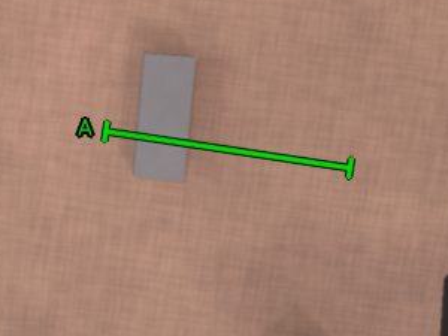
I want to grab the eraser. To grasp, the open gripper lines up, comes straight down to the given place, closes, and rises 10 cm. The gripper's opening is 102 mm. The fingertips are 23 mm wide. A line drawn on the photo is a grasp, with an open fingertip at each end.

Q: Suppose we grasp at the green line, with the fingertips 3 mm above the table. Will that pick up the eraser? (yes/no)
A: yes
